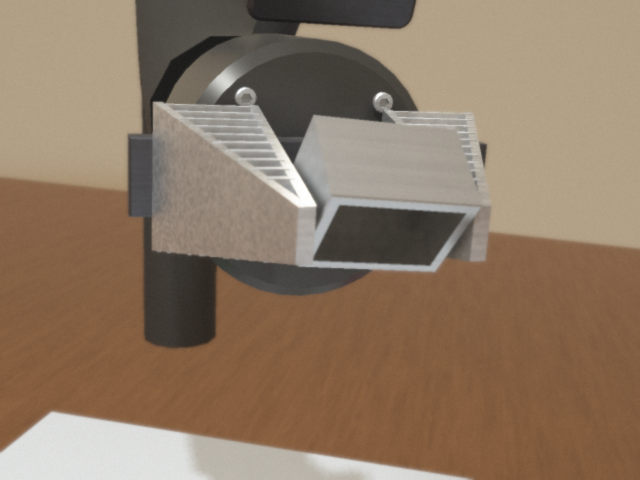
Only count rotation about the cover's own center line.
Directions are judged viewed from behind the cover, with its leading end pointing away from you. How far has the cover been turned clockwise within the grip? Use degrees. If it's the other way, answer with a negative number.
-5
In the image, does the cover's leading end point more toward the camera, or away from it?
toward
